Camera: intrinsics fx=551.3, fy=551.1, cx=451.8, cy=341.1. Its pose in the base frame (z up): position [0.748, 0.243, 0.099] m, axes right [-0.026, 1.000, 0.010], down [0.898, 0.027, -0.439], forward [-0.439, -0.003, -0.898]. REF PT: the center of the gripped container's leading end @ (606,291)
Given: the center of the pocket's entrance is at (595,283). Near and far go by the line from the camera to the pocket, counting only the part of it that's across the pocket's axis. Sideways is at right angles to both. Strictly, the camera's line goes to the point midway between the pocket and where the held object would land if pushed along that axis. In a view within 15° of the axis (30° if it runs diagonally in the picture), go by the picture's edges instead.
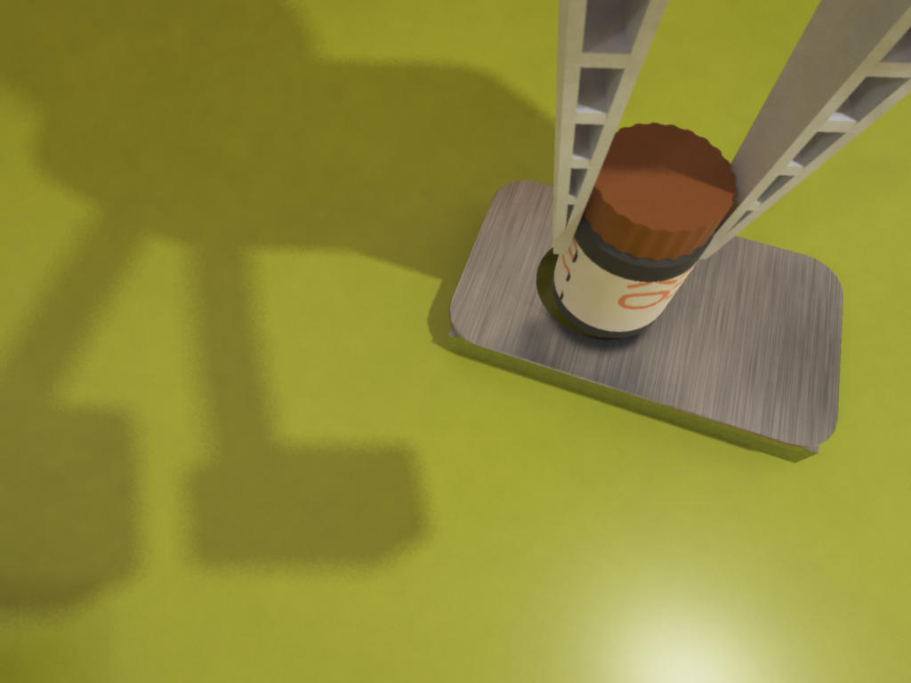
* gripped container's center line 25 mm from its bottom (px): (626,249)
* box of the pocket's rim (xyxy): [536, 235, 655, 337]
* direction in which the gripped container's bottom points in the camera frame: [0.00, 0.44, 0.90]
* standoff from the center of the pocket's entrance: 1.3 mm
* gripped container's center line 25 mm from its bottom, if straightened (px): (626,249)
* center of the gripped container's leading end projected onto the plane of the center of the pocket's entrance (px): (605,293)
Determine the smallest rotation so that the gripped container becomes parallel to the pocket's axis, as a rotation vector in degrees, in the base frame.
[0, 0, 0]
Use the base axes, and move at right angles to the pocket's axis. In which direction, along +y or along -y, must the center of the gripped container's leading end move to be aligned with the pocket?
-y
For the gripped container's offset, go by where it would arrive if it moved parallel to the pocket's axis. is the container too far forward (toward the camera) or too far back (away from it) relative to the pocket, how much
too far forward, 2.1 mm
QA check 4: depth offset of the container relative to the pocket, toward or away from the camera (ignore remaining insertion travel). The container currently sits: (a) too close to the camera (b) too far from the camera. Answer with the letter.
a
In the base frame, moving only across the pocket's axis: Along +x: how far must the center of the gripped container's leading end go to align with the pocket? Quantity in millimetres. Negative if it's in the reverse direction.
-3.8
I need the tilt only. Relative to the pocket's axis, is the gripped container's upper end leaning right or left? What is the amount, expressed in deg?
0.4 degrees left
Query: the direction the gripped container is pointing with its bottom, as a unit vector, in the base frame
[0.00, 0.01, -1.00]
